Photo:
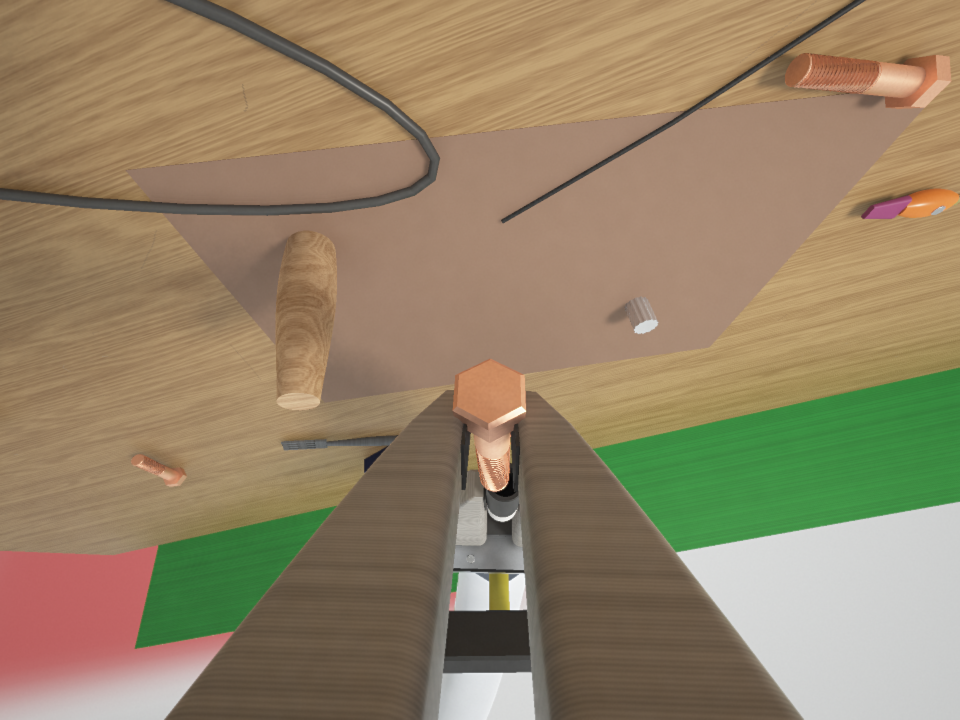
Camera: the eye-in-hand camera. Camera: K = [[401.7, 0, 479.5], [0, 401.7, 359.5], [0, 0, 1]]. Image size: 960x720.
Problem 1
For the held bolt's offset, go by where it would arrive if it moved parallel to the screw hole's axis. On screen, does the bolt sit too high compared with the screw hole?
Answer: Yes
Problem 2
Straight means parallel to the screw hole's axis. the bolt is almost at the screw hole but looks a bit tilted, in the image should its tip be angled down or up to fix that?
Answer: its tip should be angled up.
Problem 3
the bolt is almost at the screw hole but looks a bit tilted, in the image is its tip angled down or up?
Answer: its tip is angled down.
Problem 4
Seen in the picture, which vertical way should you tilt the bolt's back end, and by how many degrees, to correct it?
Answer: Down, 5°
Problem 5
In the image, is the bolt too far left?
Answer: Yes
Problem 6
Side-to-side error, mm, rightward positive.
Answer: -3.6 mm
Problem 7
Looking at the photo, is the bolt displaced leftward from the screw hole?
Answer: Yes
